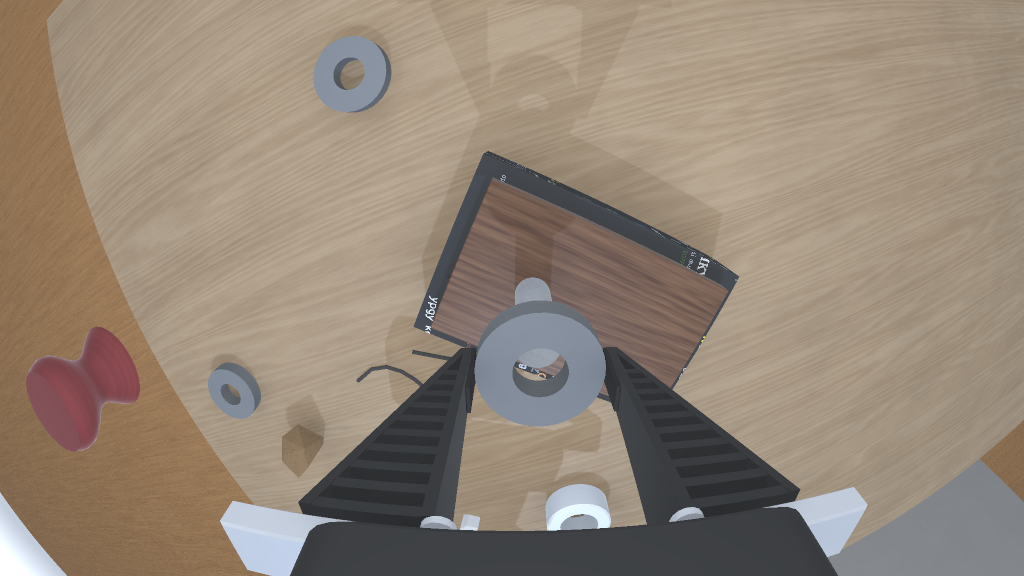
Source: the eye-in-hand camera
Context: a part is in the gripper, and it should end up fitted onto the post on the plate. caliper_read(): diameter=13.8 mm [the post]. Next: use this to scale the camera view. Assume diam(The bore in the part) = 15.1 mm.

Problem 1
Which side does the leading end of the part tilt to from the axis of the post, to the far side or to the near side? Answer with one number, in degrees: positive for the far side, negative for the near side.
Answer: 0
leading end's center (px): (539, 357)
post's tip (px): (538, 347)
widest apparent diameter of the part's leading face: 123 px
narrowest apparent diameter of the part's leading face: 108 px
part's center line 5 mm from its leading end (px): (539, 366)
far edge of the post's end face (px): (540, 367)
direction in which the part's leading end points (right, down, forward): [0.00, -0.33, 0.94]
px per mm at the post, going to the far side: 3.0
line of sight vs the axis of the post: 27°
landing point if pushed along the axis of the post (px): (538, 347)
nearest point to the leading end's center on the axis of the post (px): (539, 357)
